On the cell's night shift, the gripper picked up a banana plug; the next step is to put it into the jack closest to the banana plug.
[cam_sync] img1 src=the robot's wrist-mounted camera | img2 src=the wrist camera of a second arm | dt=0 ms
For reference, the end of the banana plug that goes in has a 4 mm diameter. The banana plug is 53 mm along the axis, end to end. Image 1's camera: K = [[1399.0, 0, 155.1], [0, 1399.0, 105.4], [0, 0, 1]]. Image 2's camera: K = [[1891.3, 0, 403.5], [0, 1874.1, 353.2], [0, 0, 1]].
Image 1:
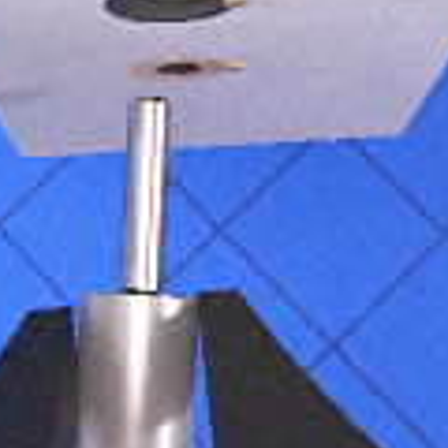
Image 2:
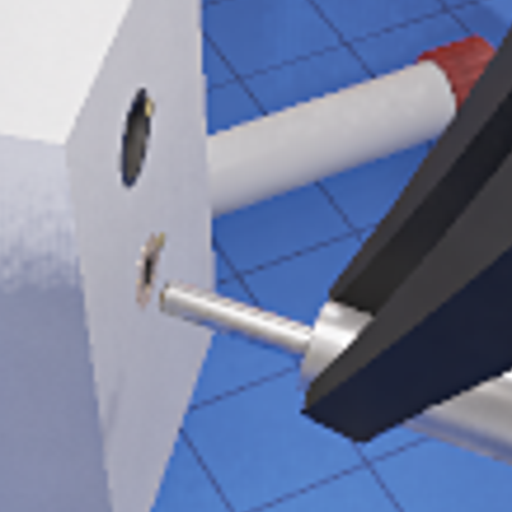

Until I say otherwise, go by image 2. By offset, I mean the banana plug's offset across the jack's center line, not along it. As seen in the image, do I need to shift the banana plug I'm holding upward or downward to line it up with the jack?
upward
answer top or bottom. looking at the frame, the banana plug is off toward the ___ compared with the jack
bottom
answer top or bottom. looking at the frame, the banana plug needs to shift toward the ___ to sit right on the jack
top
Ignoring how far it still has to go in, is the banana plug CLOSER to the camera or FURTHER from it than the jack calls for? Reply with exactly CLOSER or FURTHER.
CLOSER
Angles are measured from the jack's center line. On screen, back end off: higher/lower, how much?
Lower, 9.3°
